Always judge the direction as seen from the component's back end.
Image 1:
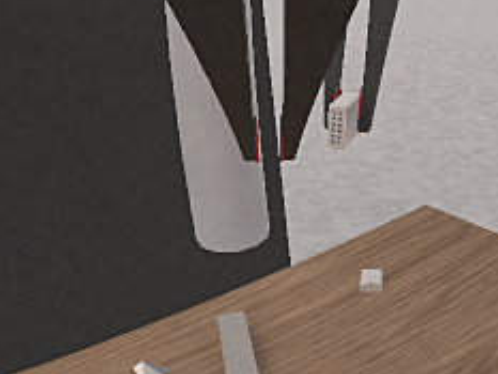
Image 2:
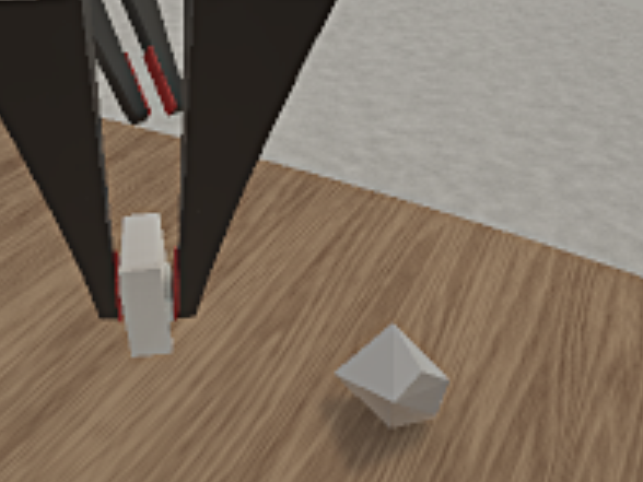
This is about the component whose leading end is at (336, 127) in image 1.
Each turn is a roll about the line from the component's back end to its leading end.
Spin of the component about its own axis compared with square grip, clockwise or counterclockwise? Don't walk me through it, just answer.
Counterclockwise
